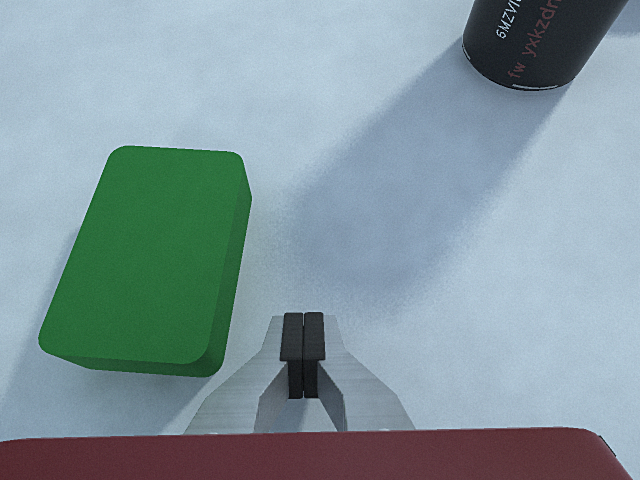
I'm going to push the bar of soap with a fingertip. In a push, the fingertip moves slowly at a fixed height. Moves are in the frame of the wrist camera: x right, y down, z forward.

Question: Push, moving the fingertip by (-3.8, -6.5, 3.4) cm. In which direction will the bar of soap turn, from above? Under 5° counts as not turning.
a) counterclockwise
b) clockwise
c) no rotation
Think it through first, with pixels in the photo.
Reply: The push goes from (304, 330) to (218, 164).
In the photo, it goes mostly up.
The center of mass is at (163, 254).
The push's line passes right of the center of mass.
Pushing up, right of the center of mass, turns it counterclockwise.
Answer: a
